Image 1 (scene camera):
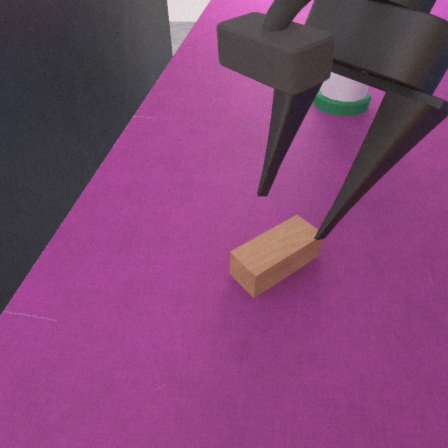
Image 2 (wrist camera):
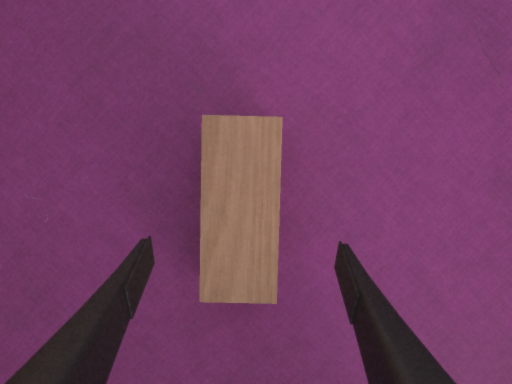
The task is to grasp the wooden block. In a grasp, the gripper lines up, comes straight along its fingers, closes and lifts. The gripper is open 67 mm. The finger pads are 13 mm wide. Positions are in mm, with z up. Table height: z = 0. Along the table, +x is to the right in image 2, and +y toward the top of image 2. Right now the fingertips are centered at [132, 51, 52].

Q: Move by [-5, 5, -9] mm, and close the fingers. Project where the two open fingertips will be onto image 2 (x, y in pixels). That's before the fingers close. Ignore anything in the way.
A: [145, 232] and [317, 237]

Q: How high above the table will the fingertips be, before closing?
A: 43 mm

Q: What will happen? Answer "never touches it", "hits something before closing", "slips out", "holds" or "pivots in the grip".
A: never touches it

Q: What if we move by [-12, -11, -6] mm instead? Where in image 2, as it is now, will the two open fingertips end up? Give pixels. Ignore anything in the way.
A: [126, 274] and [299, 278]

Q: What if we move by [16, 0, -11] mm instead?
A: [201, 243] and [370, 247]
